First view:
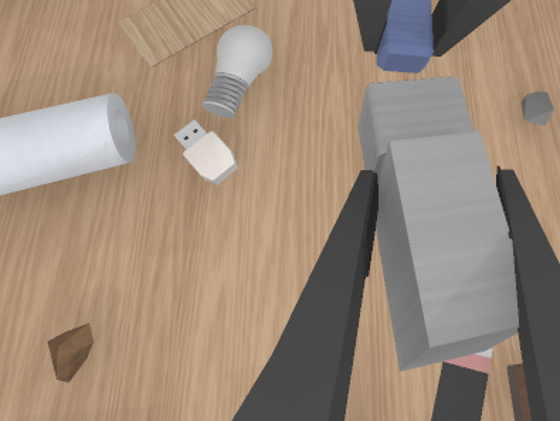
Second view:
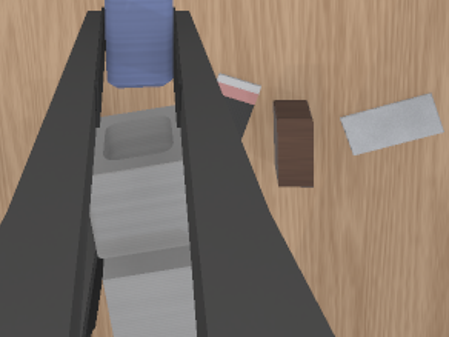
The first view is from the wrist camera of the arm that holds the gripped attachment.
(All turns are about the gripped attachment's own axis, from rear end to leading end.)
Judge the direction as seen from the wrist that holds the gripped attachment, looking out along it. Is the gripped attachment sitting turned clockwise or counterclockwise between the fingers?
clockwise

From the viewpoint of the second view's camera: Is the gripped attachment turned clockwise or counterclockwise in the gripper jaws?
counterclockwise
